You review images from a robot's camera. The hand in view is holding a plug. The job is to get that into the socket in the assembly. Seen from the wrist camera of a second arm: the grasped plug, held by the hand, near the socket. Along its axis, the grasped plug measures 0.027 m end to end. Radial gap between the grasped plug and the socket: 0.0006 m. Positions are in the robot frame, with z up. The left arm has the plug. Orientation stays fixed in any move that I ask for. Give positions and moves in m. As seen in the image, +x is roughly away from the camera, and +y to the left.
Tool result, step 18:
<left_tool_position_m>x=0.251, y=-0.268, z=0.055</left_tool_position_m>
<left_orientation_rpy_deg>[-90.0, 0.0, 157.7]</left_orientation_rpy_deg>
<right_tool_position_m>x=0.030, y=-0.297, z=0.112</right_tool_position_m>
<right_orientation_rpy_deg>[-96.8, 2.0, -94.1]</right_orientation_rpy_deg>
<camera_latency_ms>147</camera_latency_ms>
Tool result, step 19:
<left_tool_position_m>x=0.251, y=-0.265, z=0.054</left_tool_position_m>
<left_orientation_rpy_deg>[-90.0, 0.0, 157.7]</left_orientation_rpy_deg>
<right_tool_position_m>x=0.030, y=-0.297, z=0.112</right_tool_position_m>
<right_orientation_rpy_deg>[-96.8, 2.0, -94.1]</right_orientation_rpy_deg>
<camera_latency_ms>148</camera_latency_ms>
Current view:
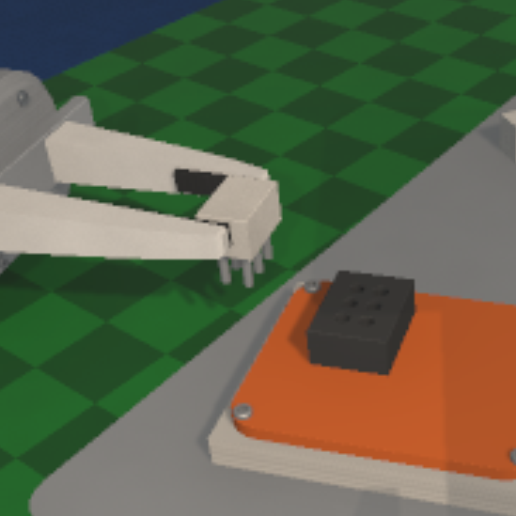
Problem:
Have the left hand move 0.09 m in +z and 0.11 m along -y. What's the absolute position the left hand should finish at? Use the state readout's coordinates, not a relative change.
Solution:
x=0.251, y=-0.375, z=0.144
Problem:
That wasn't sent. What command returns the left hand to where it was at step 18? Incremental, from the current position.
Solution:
x=0.000, y=-0.003, z=0.001
